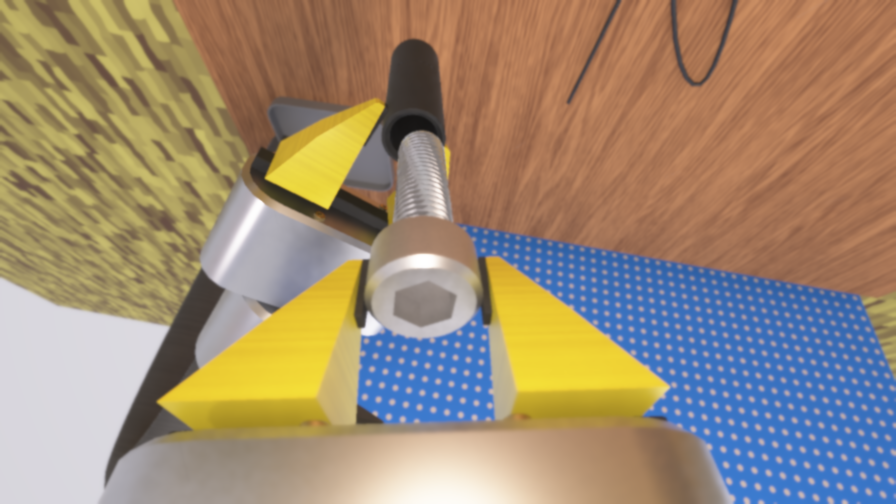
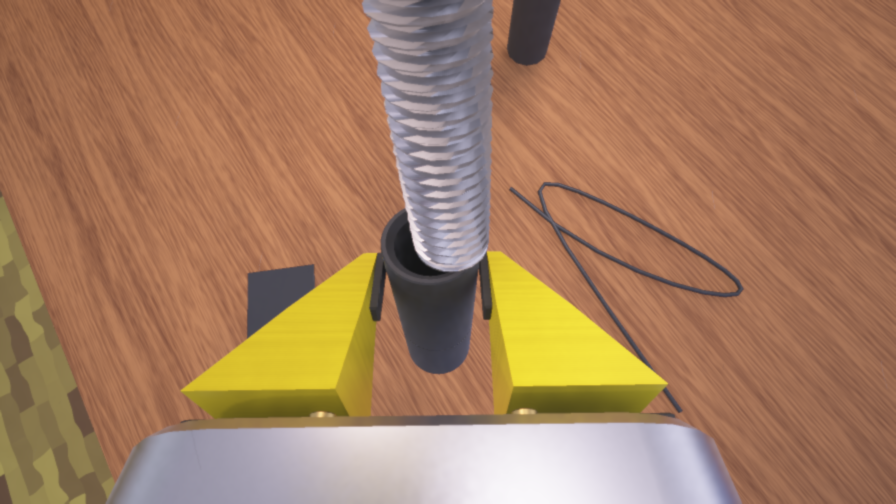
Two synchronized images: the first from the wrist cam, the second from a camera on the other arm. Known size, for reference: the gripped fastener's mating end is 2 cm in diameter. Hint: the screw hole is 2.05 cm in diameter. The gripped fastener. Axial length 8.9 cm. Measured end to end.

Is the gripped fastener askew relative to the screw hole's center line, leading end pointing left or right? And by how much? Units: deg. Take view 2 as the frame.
3 degrees right
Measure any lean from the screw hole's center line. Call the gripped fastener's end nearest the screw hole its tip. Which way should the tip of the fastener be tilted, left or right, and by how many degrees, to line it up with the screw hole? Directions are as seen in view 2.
Left, 3 degrees
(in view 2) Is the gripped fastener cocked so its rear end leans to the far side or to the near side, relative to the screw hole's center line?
far side
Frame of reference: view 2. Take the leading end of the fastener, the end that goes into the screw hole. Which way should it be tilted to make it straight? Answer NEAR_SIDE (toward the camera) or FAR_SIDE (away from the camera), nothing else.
FAR_SIDE
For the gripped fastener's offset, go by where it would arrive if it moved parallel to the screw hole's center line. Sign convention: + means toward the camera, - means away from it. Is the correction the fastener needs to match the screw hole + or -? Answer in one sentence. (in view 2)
The correction is -.
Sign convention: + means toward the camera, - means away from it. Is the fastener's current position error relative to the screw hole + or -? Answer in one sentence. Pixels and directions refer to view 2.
The error is +.
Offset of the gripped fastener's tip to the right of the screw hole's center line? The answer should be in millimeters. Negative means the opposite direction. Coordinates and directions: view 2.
5.6
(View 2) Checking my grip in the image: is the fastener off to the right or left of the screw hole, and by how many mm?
Right, 5.6 mm
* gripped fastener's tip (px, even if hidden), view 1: (421, 151)
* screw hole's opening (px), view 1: (413, 139)
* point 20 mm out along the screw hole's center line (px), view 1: (413, 166)
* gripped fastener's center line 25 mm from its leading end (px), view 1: (422, 180)
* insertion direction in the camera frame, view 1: [-0.05, -0.72, 0.69]
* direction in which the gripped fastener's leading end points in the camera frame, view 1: [-0.06, -0.64, 0.76]
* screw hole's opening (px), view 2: (430, 239)
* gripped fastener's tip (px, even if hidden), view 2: (451, 243)
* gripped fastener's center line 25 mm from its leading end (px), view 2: (444, 169)
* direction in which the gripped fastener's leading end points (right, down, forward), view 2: [0.07, 0.61, 0.79]
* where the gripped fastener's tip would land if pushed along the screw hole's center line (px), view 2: (451, 245)
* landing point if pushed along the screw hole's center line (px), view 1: (421, 150)
